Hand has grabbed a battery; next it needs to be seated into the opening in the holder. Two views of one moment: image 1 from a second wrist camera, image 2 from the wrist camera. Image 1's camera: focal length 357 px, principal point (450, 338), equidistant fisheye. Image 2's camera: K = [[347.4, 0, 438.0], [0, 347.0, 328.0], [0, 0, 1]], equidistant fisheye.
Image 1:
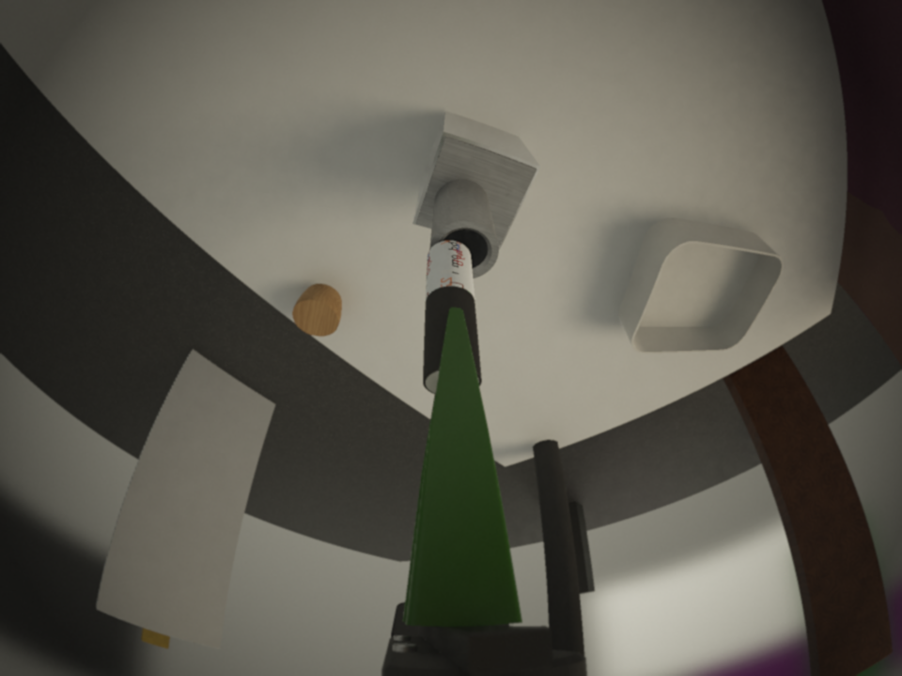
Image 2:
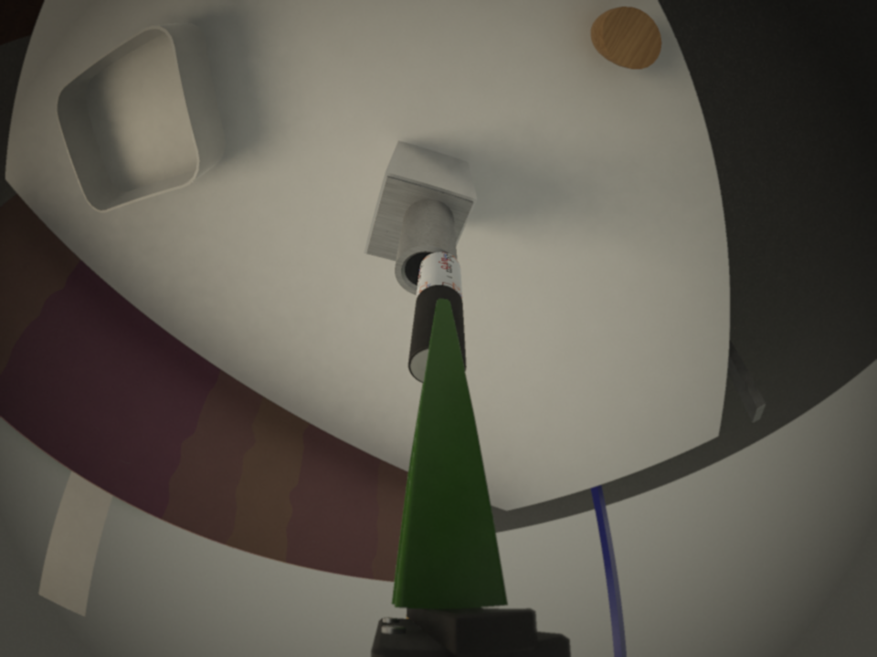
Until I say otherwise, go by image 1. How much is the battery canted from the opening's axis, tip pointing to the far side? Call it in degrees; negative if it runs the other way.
-6

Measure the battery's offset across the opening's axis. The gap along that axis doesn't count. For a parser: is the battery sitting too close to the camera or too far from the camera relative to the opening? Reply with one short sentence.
It is too far from the camera.
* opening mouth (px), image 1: (464, 252)
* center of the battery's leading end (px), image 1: (448, 257)
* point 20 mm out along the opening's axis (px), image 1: (465, 275)
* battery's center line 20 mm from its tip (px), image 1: (449, 285)
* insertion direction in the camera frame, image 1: [0.00, -0.71, 0.70]
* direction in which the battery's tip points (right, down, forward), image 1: [-0.02, -0.78, 0.63]
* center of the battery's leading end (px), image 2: (440, 269)
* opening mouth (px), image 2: (426, 272)
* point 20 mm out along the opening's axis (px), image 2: (425, 297)
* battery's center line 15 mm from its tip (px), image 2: (439, 285)
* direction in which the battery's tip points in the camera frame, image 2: [0.02, -0.63, 0.77]
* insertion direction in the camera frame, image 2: [0.00, -0.71, 0.70]
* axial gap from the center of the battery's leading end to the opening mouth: 1.2 mm
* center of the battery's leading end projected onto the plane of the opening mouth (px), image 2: (440, 268)
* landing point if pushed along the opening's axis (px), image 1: (448, 256)
